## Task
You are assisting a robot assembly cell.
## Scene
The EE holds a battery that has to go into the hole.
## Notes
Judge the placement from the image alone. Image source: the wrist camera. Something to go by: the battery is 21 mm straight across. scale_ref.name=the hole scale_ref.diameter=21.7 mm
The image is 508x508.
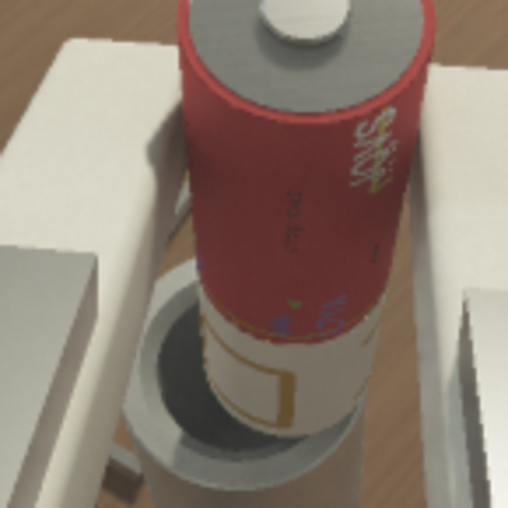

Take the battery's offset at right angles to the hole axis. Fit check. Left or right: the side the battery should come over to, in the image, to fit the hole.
Left

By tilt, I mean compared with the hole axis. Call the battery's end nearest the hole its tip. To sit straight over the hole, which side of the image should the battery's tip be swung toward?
Right
